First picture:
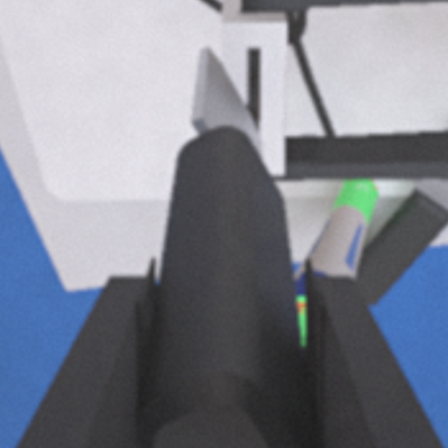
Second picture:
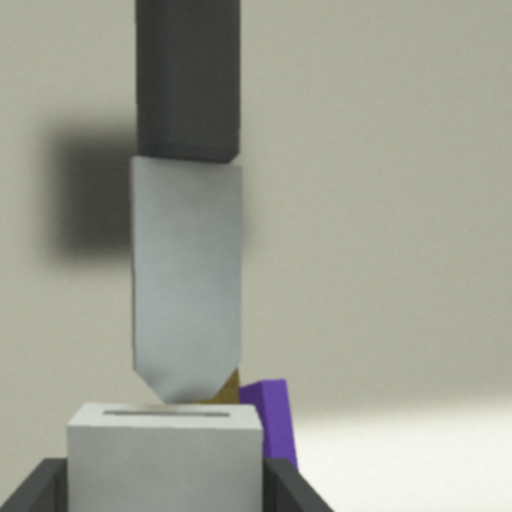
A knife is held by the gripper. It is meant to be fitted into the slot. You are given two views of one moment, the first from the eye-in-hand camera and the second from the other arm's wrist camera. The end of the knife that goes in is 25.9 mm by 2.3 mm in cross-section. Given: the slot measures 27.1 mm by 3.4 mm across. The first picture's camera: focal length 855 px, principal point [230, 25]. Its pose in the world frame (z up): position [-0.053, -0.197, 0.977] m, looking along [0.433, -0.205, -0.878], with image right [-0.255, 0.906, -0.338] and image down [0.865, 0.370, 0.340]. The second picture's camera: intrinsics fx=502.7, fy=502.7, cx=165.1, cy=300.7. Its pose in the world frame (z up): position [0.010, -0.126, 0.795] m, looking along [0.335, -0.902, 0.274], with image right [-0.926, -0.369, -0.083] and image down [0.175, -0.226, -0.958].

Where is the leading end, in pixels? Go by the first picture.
[231, 84]

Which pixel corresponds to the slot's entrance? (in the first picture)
[253, 101]

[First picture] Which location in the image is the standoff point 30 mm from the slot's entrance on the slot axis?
[257, 151]

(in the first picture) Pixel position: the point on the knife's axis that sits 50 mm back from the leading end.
[230, 173]

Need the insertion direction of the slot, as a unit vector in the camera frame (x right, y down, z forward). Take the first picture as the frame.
[0.00, -0.26, 0.97]

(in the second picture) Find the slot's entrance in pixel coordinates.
[165, 413]

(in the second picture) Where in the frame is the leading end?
[188, 400]

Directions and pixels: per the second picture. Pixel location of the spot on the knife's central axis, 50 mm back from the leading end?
[188, 173]

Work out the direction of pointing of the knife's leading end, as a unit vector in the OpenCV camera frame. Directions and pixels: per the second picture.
[0.01, 1.00, 0.07]

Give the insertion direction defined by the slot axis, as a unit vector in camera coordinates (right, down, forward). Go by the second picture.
[0.01, 1.00, 0.07]

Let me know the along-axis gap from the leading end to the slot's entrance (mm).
1 mm

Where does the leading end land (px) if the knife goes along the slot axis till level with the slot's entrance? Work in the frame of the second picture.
[188, 406]

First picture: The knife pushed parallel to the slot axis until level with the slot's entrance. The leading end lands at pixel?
[231, 82]

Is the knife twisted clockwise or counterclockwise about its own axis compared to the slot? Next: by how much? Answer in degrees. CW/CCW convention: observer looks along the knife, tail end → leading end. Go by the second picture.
Counterclockwise, 28 degrees

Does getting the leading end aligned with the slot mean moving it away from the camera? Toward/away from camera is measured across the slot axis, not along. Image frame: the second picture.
No

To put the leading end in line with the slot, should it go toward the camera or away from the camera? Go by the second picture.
Toward

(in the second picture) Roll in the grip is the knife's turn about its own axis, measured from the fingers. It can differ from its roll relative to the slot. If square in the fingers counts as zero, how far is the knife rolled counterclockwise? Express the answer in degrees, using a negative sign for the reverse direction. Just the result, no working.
28

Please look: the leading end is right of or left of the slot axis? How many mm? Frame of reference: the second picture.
Right, 5 mm

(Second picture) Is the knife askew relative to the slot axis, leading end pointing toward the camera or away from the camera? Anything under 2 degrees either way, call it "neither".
neither

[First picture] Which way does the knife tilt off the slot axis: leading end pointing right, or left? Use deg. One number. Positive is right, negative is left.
0

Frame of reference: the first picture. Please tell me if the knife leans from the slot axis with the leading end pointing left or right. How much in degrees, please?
0 degrees
